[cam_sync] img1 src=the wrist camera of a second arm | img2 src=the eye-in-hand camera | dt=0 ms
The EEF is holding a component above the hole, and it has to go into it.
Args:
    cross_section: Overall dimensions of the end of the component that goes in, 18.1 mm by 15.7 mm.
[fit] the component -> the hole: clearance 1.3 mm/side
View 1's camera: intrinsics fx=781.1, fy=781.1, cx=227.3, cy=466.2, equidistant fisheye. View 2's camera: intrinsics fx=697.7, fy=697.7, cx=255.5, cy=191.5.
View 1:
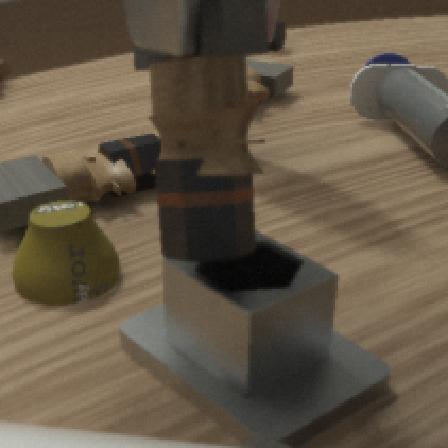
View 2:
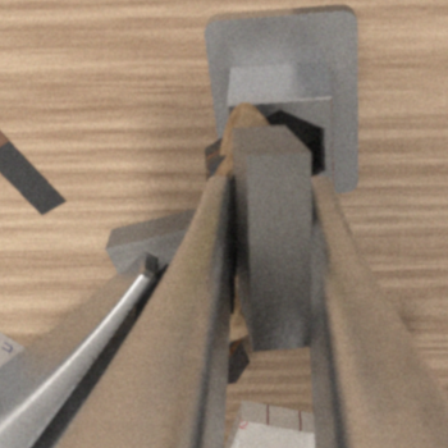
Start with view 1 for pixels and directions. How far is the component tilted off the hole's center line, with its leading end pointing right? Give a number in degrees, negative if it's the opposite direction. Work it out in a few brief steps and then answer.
Leading end at [209, 254]
30 mm back along its center line: [199, 99]
If it were straight, that would be at [209, 106]
The difference has a component of 11.8 px left
At about 5.6 px/mm, that's 11.8 / 5.6 = 2.1 mm
Its rear end leans asin(2.1 / 30) = 4° that way, so its leading end points right
Answer: +4
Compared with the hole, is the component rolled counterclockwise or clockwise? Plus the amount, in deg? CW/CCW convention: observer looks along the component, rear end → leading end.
clockwise, 4 degrees
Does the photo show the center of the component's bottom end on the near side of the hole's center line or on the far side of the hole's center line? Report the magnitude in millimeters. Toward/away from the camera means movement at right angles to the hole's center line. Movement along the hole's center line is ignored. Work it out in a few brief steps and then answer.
View 1: leading end at [209, 254], hole at [249, 265]
View 2: leading end at [239, 165], hole at [282, 152]
Let g be the gap along the axis, d the offset away from view 1's camera, and s the offset to the right in view 1
s ≈ -8.0 mm
In view 1 it looks 1.8 mm out along the axis: 0.87 g + 0.49 d + 0.01 s = 1.8
In view 2 it looks 2.6 mm out along the axis: 0.5 g - 0.67 d + 0.54 s = 2.6
Solving: g = 5.6 mm, d = -6.1 mm
Answer: near side, 6.1 mm
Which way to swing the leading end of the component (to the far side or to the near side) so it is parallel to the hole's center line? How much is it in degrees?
far side, 20 degrees
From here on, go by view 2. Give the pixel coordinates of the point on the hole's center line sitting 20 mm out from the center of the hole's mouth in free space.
[284, 199]
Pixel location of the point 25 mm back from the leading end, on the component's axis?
[252, 193]
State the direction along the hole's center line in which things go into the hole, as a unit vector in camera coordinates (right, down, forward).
[0.02, -0.55, 0.83]
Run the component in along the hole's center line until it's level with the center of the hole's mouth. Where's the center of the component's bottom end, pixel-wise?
[240, 152]
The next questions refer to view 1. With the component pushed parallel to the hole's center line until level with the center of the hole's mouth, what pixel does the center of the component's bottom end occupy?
[209, 279]
